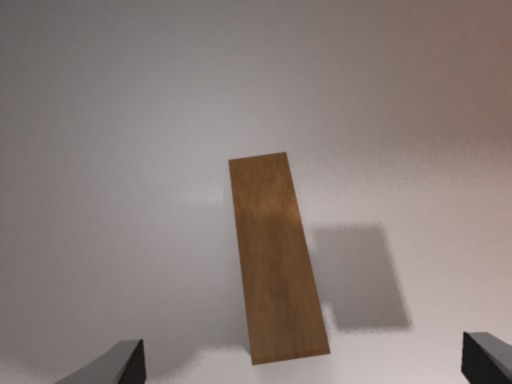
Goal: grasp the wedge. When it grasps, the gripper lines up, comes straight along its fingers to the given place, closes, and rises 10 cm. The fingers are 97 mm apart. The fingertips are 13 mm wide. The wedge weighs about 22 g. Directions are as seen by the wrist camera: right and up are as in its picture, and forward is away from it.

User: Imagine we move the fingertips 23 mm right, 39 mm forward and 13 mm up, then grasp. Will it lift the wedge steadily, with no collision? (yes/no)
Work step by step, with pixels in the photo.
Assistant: Open fingertips: [226, 289] and [473, 283]
Their height above the table: 6 mm
Way in: clear.
The fingers overlap it by 29 mm from their tips.
Width at the pads: 28 mm
Once gripped, the pads press on it head-on.
Weight: about 22 g
Center of mass: [276, 274]
The pads can hold that.
Answer: yes

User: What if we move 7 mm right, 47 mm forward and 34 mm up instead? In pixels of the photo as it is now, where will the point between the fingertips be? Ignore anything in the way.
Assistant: [308, 231]

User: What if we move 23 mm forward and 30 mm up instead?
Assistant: [295, 247]

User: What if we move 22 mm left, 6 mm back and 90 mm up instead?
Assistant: [228, 54]

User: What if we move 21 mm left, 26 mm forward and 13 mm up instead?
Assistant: [236, 293]
